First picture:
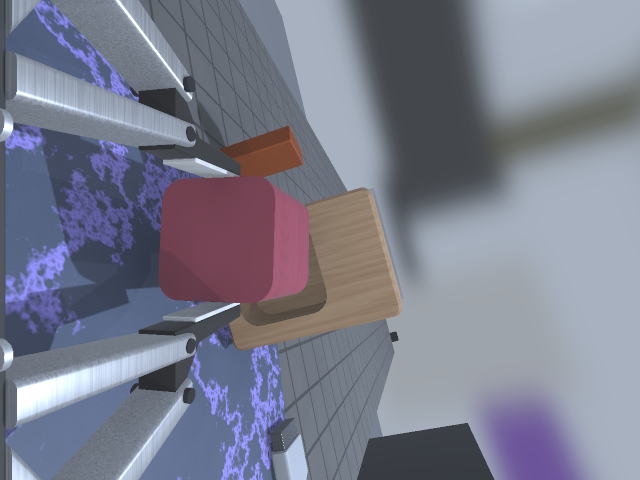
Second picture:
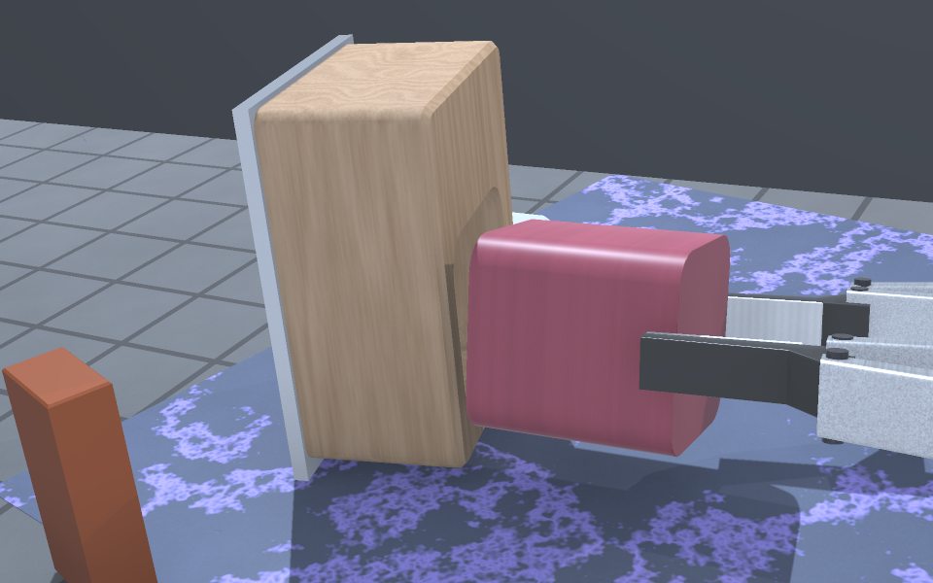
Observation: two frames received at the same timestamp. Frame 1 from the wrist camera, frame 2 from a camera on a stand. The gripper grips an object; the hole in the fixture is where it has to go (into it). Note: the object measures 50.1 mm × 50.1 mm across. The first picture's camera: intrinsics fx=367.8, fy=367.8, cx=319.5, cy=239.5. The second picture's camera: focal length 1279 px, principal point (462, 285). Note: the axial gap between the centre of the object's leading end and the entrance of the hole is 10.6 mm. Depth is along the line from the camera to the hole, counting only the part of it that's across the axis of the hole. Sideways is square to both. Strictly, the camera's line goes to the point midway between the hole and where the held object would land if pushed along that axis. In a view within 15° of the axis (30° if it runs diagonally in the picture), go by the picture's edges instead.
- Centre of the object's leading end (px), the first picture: (263, 246)
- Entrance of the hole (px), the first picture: (275, 275)
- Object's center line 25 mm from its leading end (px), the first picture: (244, 243)
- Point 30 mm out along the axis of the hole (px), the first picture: (256, 285)
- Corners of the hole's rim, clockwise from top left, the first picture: (221, 242), (306, 218), (331, 309), (245, 329)
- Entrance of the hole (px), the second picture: (484, 296)
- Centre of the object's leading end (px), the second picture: (506, 318)
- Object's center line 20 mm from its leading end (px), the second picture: (577, 327)
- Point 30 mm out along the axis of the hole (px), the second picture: (590, 300)
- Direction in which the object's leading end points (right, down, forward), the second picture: [-0.91, -0.10, 0.41]
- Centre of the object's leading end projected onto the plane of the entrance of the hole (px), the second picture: (468, 317)
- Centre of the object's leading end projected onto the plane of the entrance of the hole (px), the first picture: (270, 245)
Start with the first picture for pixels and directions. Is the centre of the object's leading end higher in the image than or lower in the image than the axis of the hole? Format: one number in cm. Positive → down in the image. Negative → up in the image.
-1.7
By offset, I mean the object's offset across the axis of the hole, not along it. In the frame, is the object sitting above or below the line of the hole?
Above
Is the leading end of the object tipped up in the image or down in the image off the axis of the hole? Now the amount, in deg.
9° down
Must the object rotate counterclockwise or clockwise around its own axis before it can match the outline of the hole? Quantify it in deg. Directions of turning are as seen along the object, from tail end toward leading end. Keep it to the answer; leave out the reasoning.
15° counterclockwise
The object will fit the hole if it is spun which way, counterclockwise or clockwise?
counterclockwise
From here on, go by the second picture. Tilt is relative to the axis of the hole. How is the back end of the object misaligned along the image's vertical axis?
Tilted down
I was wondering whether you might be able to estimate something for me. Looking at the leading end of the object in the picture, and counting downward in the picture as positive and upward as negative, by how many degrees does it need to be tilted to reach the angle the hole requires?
+4°
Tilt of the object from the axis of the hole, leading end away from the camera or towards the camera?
Away
